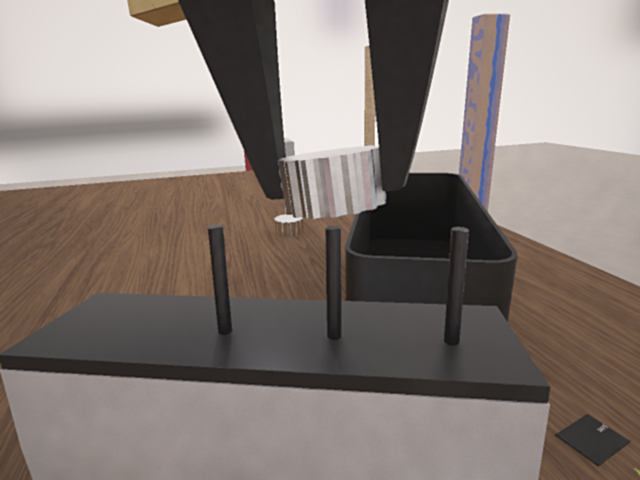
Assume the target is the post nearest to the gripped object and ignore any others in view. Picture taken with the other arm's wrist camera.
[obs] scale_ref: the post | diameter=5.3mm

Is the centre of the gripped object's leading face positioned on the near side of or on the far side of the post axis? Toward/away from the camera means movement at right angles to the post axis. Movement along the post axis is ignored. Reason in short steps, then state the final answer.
Leading end at (335, 205), post at (332, 227)
Gap along the axis ≈ 6.7 mm
Pushed straight on, it lands at (335, 224)
Its miss has a component of 2.8 px to the far side
Scale that way ≈ 0.73 px/mm
Offset = 2.8 / 0.73 = 3.8 mm
Answer: far side
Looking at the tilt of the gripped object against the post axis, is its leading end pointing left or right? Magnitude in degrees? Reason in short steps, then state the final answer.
Leading end at (335, 205)
10 mm back along its center line: (331, 176)
If it were straight, that would be at (335, 176)
The difference has a component of 3.3 px left
At about 3.0 px/mm, that's 3.3 / 3.0 = 1.1 mm
Its tail end leans asin(1.1 / 10) = 6° that way, so its leading end points right
Answer: right, 6 degrees
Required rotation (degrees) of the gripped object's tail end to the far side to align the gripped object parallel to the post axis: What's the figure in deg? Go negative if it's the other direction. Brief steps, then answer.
If it were straight, the gripped object would be seen about 79° from end-on
It's seen about 79° from end-on
Its tail end leans 79 - 79 = 0°
Answer: 0
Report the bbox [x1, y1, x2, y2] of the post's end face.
[325, 225, 340, 229]
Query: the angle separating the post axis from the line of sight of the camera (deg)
75 degrees
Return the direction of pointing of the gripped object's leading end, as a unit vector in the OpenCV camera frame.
[0.13, 0.95, 0.27]
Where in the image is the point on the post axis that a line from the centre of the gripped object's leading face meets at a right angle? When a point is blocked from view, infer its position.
(332, 208)
